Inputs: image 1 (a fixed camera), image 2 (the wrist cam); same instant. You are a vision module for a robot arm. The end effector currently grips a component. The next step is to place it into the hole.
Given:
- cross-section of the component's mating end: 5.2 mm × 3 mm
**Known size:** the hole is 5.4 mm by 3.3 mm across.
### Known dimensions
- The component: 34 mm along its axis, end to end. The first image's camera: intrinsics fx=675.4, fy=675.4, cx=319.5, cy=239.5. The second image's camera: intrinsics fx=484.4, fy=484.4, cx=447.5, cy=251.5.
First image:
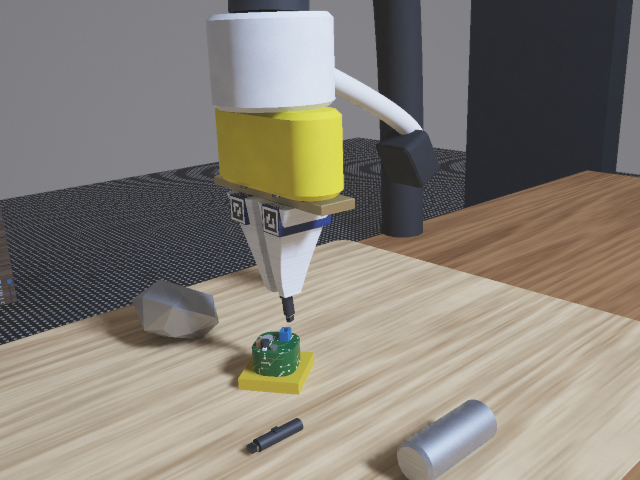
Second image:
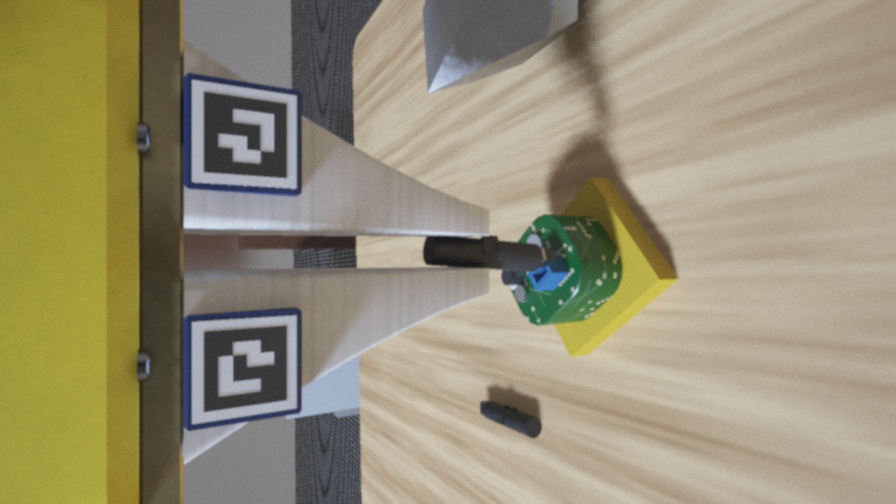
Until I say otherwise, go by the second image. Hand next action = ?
Tilt the component's rear end 4° down in the image and 4° toward the camera, pivoting on its tip. Turn it 14° counterclockwise, as seen from its rear end. Shift the component 3.7 mm down in the image and 7.4 mm away from the camera. Then guide it straight in.
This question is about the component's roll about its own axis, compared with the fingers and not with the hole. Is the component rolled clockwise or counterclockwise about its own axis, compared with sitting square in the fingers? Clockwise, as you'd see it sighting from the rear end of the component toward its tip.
Counterclockwise
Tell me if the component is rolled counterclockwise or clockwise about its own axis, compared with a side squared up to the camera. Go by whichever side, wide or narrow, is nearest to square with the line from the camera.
Counterclockwise
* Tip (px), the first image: (290, 321)
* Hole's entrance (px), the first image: (285, 329)
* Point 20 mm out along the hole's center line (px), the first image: (283, 300)
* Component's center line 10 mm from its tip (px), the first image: (288, 306)
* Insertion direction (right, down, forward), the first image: [0.03, 0.95, 0.30]
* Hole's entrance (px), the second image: (539, 273)
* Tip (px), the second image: (550, 259)
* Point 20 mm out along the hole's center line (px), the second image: (478, 274)
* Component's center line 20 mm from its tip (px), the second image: (483, 253)
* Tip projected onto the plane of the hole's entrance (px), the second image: (557, 258)
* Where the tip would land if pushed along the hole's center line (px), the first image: (290, 324)
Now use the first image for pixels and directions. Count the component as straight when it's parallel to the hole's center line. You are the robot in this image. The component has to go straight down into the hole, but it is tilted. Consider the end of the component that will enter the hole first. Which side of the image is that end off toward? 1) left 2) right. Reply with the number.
2
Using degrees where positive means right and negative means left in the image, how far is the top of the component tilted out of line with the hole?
-5°
